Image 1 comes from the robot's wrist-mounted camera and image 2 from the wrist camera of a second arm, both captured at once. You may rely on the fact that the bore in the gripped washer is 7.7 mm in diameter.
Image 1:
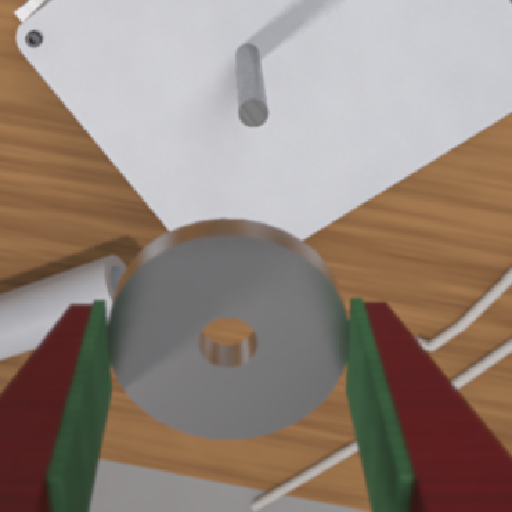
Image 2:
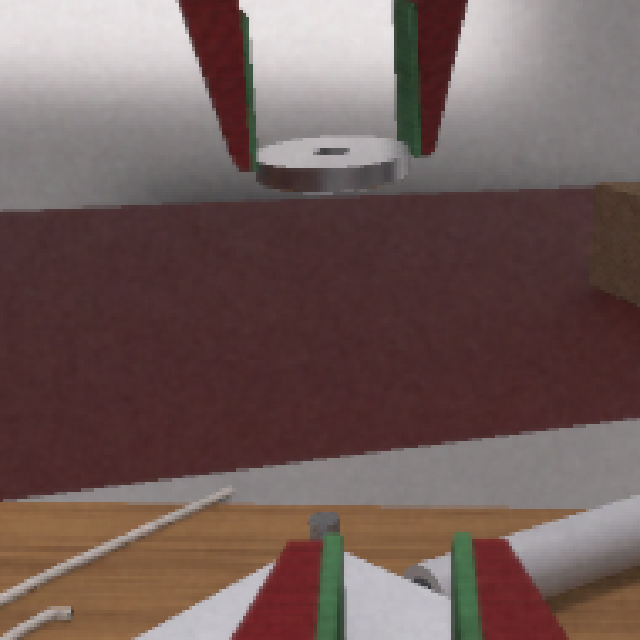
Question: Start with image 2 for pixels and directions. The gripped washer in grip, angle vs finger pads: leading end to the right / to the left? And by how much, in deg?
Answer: Can't tell exactly from this view: probably between 19.0° left and 15.0° right. I'd look again from closer, or from another side.

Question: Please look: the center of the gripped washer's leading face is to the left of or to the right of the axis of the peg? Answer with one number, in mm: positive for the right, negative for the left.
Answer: 6

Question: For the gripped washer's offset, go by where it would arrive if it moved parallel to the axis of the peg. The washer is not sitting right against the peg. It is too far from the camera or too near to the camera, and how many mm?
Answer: Too far from the camera, by 3 mm.

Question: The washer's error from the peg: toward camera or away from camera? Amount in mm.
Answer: Away from camera, 3 mm.

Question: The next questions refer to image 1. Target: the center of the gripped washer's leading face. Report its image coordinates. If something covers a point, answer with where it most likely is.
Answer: (227, 321)

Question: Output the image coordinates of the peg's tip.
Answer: (253, 113)

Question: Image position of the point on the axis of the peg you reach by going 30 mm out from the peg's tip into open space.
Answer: (259, 167)

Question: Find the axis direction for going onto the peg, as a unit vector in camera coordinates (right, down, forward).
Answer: [0.01, -0.36, 0.93]

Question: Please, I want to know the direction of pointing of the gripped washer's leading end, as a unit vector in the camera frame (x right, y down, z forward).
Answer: [0.01, -0.36, 0.93]

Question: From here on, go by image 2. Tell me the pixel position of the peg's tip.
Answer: (324, 518)

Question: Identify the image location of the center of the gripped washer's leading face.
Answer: (333, 174)

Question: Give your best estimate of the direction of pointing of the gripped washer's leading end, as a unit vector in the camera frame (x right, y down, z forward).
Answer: [0.04, 0.95, 0.30]

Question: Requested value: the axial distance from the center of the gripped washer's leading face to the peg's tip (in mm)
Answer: 77 mm

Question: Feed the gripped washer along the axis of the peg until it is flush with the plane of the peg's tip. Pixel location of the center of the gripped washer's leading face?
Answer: (350, 510)

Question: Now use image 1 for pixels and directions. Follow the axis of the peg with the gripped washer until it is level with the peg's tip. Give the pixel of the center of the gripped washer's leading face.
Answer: (225, 122)
